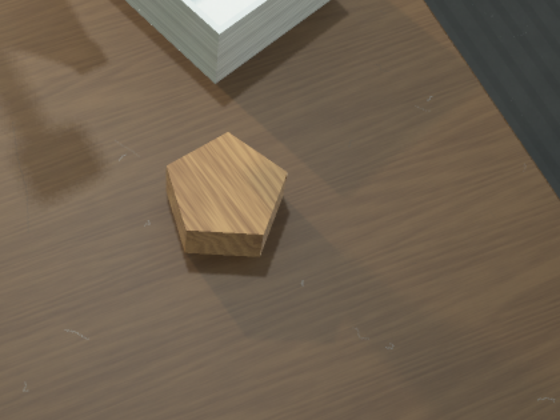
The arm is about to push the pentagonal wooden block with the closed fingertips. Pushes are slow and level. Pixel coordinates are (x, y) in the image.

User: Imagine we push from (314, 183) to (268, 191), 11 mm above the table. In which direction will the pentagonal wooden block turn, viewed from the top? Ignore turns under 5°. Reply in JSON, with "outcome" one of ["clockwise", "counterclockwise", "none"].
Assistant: {"outcome": "none"}

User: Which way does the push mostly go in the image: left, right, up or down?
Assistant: left
